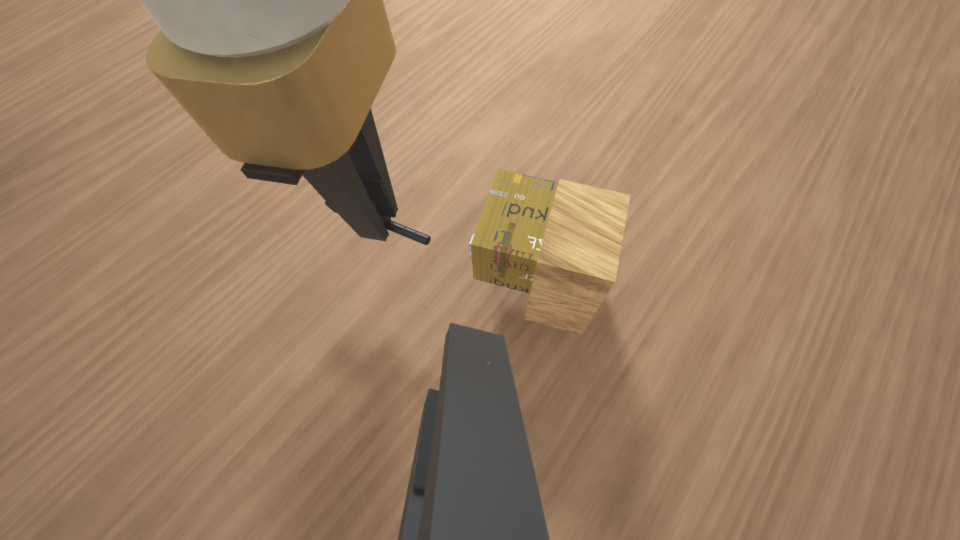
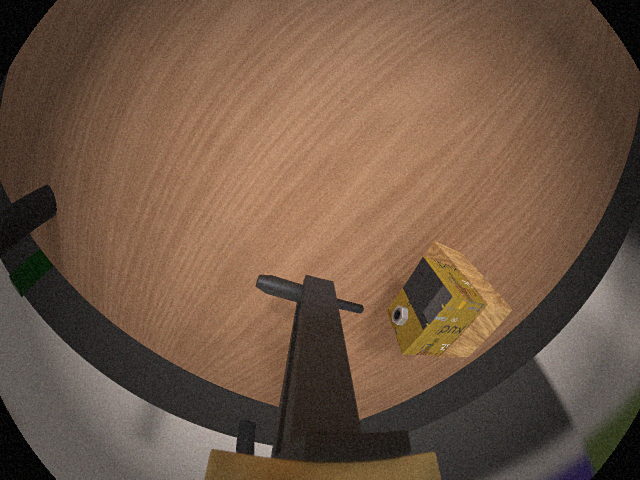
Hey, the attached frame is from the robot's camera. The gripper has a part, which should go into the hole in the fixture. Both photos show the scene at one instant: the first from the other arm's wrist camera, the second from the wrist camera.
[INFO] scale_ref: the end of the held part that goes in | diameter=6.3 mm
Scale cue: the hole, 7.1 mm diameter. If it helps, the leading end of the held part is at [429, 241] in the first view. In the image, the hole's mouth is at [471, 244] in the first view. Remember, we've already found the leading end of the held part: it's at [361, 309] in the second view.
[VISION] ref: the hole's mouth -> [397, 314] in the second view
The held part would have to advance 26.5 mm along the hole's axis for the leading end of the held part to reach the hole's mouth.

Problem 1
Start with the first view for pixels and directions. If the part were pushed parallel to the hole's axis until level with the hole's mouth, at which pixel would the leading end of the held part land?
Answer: [469, 251]
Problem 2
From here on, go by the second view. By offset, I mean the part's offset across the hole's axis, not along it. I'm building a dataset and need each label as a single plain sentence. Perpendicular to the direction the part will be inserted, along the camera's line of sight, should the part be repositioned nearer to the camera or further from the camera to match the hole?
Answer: It should be repositioned nearer to the camera.
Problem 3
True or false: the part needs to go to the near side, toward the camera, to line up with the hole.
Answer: True
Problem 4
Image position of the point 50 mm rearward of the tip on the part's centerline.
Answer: [292, 291]
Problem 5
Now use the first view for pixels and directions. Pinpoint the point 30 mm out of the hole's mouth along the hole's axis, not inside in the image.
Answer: [425, 232]
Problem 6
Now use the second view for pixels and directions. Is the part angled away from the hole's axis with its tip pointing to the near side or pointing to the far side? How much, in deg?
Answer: far side, 8 deg
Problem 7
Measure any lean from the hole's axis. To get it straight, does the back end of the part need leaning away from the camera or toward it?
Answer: Away from the camera
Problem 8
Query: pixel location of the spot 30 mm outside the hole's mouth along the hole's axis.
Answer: [360, 307]
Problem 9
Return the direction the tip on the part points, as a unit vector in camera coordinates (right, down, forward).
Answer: [0.88, 0.33, 0.33]
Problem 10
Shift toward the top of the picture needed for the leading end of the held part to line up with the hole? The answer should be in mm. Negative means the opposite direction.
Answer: 0.9
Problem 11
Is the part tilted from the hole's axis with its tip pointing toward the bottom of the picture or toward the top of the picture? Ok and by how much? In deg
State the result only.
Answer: down, 1 deg
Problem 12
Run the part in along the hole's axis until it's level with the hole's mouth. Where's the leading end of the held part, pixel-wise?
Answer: [393, 315]
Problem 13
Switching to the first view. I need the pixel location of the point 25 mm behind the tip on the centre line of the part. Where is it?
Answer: [393, 226]
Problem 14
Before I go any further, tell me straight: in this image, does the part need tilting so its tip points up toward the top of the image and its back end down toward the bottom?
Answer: Yes
